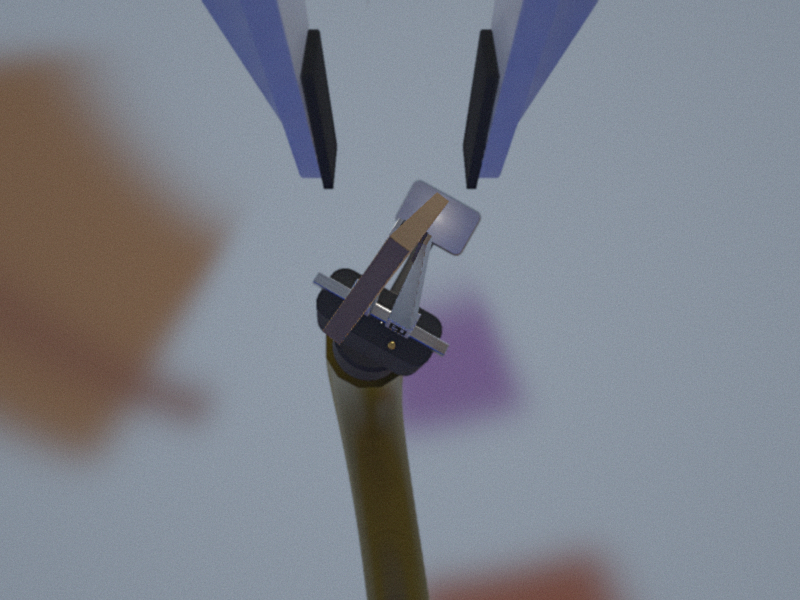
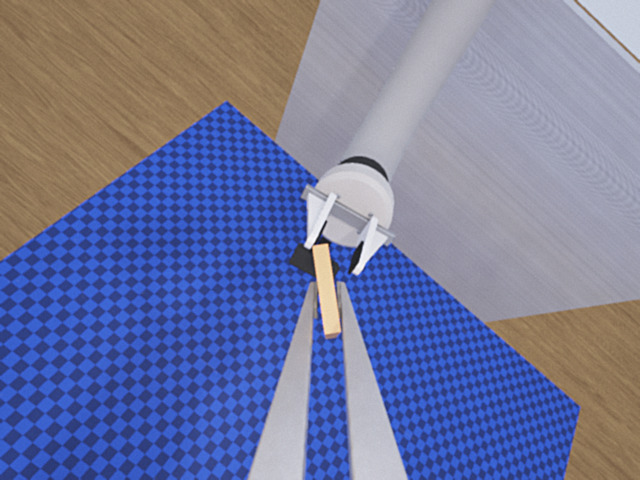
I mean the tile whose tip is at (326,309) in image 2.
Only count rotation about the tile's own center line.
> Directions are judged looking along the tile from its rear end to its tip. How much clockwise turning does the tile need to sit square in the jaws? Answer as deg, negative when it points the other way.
8
